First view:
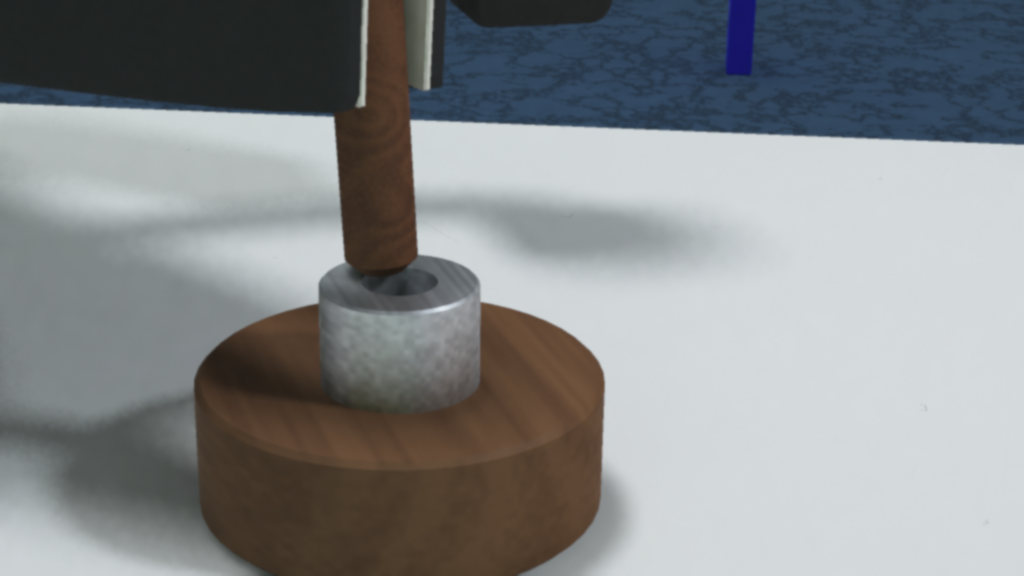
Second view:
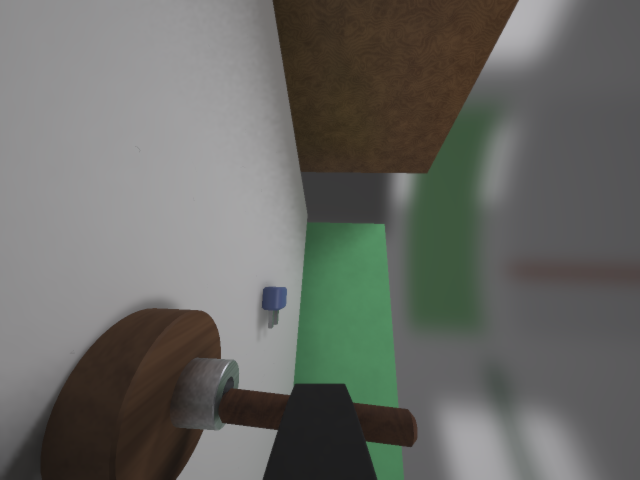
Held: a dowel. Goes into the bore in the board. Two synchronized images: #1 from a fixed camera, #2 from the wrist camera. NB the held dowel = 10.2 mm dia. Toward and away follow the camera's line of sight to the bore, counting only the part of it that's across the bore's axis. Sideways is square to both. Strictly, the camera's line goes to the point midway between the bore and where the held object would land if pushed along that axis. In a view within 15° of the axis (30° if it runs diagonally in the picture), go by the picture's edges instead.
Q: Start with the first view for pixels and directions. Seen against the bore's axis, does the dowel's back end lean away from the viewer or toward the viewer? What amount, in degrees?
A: toward, 1°
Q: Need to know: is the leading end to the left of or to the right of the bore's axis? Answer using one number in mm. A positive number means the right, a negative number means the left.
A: -2.4
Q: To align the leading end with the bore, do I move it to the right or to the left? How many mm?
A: right, 2.4 mm
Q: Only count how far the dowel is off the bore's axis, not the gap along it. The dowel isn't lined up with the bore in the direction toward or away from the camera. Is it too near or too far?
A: Too far
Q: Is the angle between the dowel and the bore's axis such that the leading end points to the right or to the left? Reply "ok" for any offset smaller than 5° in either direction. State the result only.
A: ok
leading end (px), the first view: (382, 267)
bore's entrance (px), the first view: (399, 281)
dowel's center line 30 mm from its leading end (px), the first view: (368, 56)
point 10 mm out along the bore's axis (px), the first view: (399, 212)
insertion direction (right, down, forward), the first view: [-0.02, 0.93, 0.37]
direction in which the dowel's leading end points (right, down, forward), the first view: [0.03, 0.92, 0.39]
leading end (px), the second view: (222, 404)
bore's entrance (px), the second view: (228, 392)
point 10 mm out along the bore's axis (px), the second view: (254, 394)
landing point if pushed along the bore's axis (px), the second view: (221, 404)
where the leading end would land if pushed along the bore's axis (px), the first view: (382, 270)
